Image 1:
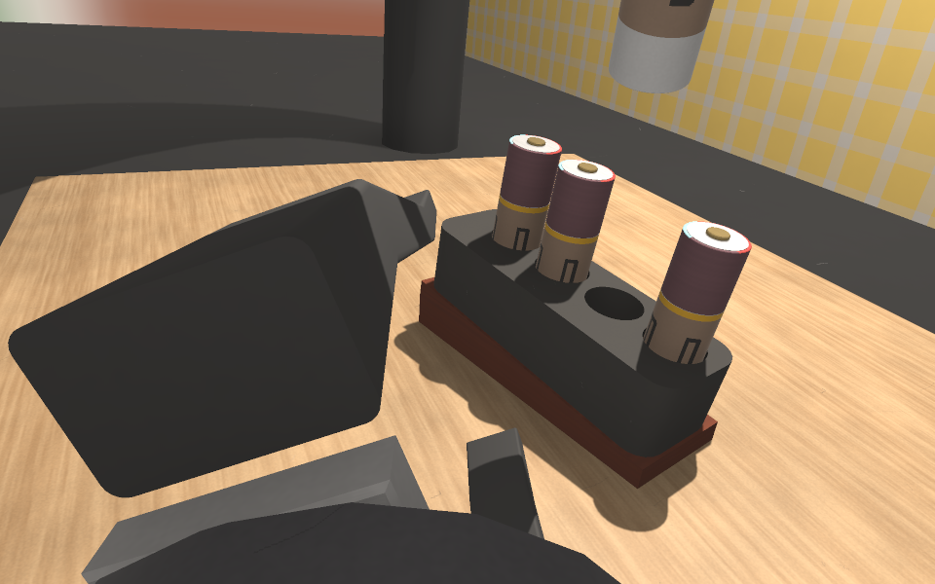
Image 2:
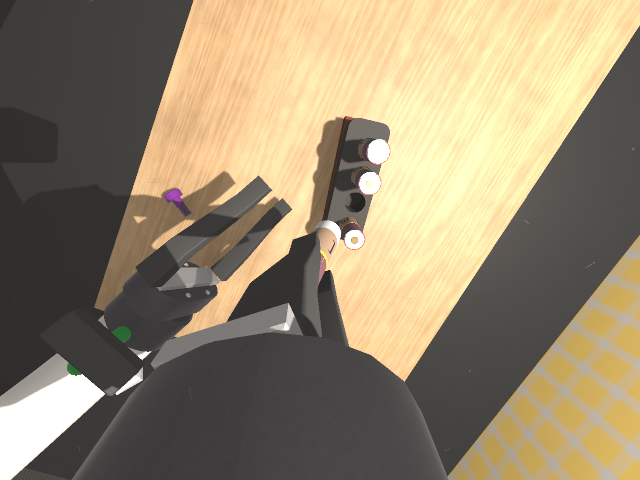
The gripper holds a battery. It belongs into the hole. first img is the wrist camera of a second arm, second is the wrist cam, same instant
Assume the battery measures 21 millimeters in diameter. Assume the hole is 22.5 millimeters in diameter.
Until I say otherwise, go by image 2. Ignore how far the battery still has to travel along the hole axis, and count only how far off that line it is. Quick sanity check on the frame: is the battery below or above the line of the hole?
Below

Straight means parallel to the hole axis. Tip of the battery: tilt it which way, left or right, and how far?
17° to the left

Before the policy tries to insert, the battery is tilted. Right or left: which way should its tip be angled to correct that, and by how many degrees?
Left, 17 degrees

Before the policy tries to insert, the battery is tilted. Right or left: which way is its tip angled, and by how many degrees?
Right, 17 degrees

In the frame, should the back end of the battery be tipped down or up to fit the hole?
up

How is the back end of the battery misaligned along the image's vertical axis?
Tilted down

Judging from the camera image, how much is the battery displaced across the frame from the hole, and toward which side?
34.8 mm toward the left

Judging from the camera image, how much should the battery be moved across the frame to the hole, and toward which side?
34.8 mm toward the right
